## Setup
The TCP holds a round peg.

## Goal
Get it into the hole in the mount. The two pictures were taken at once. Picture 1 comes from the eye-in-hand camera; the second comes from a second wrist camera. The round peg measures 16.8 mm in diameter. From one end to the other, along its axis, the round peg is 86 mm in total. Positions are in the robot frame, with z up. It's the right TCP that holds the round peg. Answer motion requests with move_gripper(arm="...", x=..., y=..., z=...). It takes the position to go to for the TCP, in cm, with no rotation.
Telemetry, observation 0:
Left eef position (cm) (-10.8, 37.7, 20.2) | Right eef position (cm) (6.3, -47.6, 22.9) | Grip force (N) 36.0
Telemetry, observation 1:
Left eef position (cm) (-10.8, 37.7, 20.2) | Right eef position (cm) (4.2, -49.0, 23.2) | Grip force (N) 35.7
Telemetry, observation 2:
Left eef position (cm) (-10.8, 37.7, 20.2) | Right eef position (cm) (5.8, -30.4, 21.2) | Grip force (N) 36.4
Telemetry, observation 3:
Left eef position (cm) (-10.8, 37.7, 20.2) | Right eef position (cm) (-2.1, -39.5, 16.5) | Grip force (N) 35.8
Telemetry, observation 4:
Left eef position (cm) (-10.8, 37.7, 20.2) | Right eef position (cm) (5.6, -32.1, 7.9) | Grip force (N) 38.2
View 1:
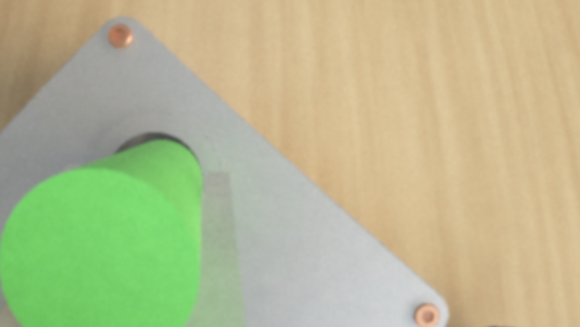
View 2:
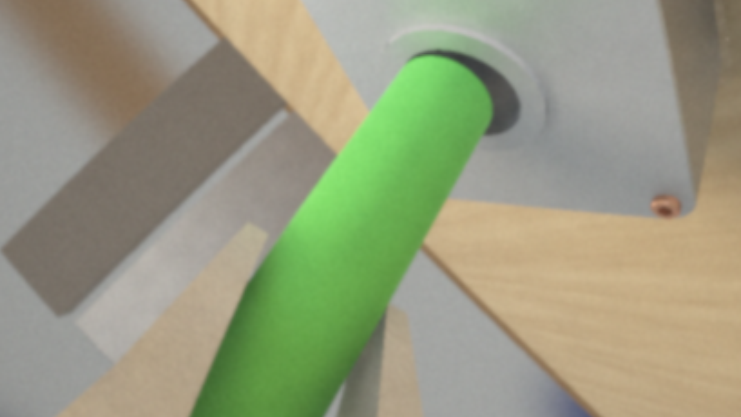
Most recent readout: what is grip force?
38.2 N

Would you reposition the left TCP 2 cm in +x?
move_gripper(arm="left", x=-8.8, y=37.7, z=20.2)
